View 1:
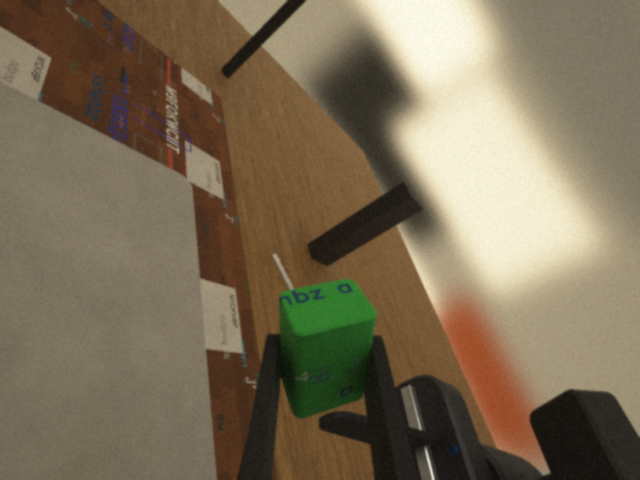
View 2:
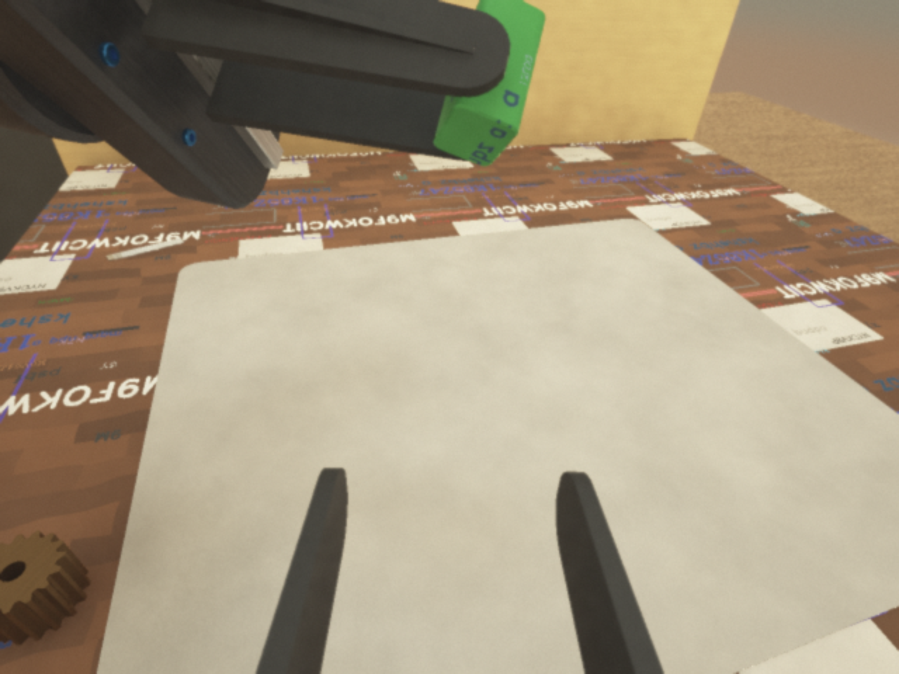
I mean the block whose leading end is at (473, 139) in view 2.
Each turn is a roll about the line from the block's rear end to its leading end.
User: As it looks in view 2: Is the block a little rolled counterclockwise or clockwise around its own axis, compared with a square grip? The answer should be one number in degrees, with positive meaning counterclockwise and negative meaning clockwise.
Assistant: -20

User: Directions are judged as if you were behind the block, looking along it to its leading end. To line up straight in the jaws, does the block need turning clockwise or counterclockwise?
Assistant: clockwise

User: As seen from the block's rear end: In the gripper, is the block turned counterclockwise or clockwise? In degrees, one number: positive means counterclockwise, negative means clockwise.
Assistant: +20

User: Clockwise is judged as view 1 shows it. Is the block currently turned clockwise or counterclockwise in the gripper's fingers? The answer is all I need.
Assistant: counterclockwise
